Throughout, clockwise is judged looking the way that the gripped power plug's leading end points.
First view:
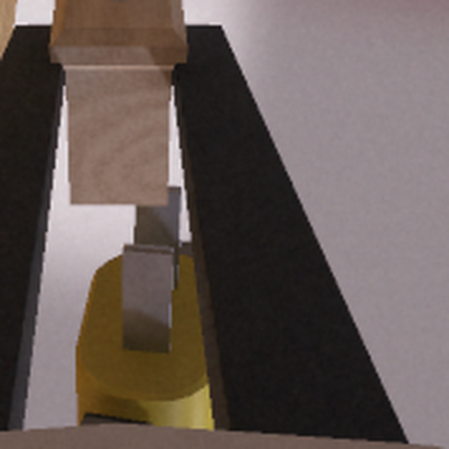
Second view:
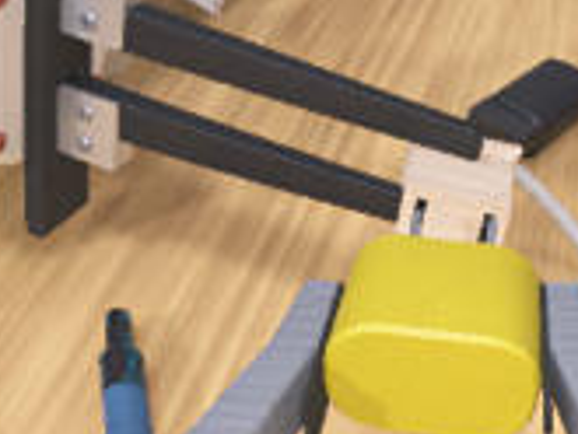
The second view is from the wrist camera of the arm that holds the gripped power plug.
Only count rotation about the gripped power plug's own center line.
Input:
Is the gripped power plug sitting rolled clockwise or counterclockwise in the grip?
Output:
Clockwise
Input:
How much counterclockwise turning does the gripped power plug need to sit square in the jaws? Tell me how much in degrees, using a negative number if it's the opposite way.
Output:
6.5
